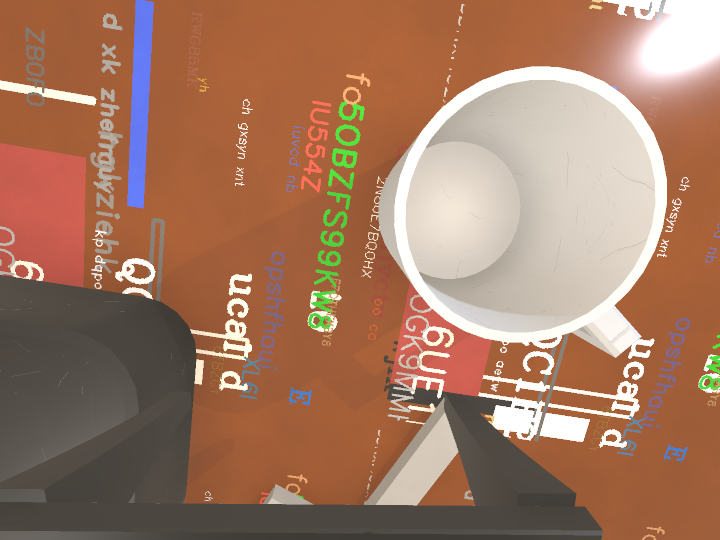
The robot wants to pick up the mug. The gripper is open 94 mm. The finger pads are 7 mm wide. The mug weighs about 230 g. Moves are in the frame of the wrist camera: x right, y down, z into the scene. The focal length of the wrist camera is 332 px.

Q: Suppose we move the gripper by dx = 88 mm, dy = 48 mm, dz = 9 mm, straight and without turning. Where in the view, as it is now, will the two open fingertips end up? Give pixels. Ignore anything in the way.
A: (424, 511) and (660, 513)

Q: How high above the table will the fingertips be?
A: 81 mm

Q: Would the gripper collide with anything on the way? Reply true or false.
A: false

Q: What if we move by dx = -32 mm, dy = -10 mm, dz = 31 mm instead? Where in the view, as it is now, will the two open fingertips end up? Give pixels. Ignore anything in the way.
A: (157, 350) and (359, 352)

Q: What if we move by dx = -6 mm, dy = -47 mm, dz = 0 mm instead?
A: (174, 272) and (427, 274)

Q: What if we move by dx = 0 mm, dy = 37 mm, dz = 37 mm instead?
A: (230, 446) and (424, 447)

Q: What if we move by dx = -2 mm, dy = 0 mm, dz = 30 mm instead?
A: (220, 373) and (423, 375)

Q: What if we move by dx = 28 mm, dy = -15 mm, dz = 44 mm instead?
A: (291, 334) and (478, 336)

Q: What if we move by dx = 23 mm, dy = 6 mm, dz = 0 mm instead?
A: (253, 415) and (506, 417)

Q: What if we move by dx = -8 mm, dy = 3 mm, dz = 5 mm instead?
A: (177, 401) and (420, 403)
